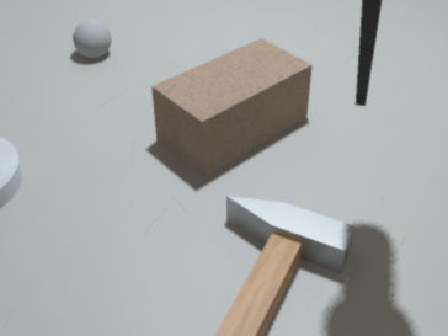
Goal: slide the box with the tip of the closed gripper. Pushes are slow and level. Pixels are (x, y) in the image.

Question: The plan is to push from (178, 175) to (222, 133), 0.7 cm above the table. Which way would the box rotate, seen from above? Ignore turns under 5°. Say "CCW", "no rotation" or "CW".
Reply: no rotation
